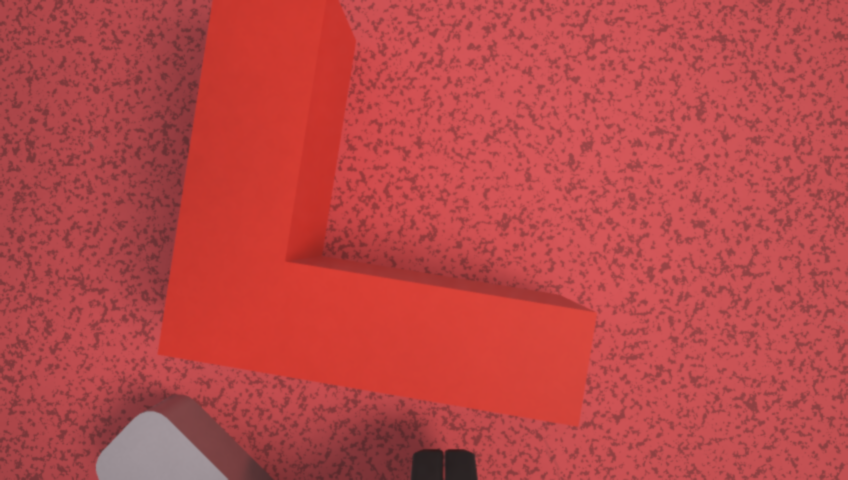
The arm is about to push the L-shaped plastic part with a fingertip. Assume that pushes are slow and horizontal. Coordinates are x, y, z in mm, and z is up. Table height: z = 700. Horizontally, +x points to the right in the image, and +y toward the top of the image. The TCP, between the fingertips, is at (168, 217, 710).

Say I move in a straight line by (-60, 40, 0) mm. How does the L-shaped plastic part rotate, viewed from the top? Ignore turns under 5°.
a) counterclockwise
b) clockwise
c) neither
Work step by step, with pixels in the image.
The push goes from (444, 465) to (177, 285).
In the image, it goes mostly left.
The center of mass is at (340, 243).
The push's line passes below the center of mass.
Pushing left, below the center of mass, turns it clockwise.
Answer: b

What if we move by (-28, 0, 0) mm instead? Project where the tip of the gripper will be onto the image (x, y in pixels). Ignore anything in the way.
(319, 463)
